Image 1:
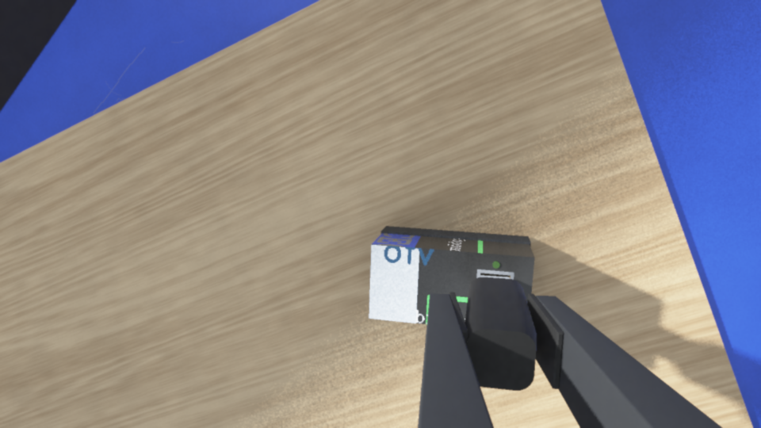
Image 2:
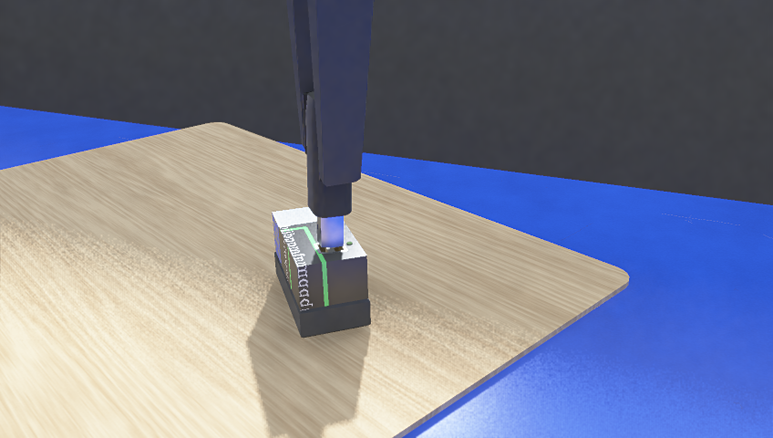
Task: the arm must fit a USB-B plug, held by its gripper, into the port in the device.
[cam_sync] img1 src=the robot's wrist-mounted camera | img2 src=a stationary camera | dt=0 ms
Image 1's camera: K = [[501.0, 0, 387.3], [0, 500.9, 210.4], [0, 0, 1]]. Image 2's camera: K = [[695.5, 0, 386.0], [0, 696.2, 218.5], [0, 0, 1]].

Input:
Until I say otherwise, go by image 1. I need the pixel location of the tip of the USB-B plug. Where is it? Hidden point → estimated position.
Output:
(494, 288)

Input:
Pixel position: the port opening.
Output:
(494, 287)

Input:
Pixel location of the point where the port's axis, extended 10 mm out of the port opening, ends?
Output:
(495, 298)

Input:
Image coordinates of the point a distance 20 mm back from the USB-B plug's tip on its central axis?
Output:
(496, 310)

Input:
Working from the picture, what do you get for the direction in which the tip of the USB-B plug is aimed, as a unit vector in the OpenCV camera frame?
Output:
[0.18, -0.12, 0.98]

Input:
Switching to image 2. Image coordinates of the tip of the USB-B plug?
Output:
(329, 243)

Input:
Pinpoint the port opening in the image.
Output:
(330, 246)

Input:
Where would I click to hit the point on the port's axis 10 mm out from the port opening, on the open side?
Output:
(328, 219)

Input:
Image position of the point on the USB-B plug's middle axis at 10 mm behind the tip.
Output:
(329, 215)

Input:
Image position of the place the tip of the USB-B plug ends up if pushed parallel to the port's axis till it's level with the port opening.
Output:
(330, 246)

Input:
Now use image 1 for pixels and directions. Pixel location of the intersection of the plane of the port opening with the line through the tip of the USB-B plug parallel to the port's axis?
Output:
(494, 287)

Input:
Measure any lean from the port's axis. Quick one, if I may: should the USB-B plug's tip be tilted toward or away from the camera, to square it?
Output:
Toward
